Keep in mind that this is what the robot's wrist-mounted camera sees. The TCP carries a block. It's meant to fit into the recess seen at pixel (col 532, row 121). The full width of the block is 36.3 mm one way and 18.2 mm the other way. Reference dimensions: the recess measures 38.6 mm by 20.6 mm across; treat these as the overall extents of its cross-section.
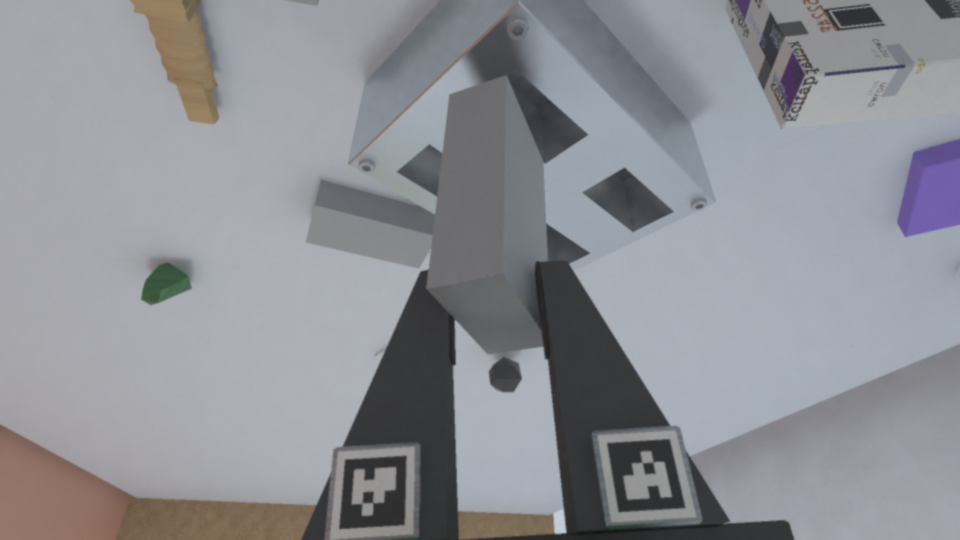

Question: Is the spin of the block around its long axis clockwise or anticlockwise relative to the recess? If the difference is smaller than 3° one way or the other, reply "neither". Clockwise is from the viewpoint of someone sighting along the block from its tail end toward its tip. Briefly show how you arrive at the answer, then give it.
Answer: Across its tip, its midline runs from (473, 138) to (526, 122)
Matched to the recess, that would run from (479, 145) to (520, 114)
So it's rolled about 23° clockwise
So: clockwise
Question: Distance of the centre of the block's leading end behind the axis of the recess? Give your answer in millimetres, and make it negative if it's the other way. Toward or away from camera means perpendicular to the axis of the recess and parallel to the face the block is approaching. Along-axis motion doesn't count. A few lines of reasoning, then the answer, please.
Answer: Tip at (499, 130), recess at (532, 121)
Gap along the axis ≈ 16.0 mm
Pushed straight in, it lands at (498, 97)
Its miss has a component of 25.9 px toward the viewer
Scale that way ≈ 2.33 px/mm
Offset = 25.9 / 2.33 = 11.1 mm
So: -11.1
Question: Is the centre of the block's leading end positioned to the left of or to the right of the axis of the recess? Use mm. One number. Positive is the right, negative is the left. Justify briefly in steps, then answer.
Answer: Tip at (499, 130), recess at (532, 121)
Gap along the axis ≈ 16.0 mm
Pushed straight in, it lands at (498, 97)
Its miss has a component of 32.2 px to the left
Scale that way ≈ 2.9 px/mm
Offset = 32.2 / 2.9 = 11.1 mm
So: -11.1
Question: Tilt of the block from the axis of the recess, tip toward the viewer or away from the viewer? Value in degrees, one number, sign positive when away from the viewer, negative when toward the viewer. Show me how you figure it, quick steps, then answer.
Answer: Tip at (499, 130)
50 mm back along its center line: (495, 257)
If it were straight, that would be at (501, 259)
The difference has a component of 2.1 px toward the viewer
At about 2.14 px/mm, that's 2.1 / 2.14 = 1.0 mm
Its tail end leans asin(1.0 / 50) = 1° that way, so its tip points away from the viewer
So: 1
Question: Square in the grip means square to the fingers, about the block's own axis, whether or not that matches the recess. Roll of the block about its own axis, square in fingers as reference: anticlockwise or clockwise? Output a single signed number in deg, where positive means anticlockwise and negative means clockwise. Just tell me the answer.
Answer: 19
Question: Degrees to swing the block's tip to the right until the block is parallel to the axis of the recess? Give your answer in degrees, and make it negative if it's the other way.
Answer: -2
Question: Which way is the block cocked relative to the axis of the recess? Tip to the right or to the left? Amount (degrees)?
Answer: 2° right
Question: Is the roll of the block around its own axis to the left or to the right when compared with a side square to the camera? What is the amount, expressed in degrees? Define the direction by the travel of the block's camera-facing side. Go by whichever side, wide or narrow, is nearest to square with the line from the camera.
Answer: 22° left
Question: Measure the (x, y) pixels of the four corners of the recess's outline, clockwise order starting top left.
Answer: (472, 107), (516, 69), (588, 134), (545, 163)
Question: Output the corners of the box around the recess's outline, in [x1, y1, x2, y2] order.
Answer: [472, 69, 588, 163]
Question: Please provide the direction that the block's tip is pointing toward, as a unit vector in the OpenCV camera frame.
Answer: [0.04, -0.82, 0.57]
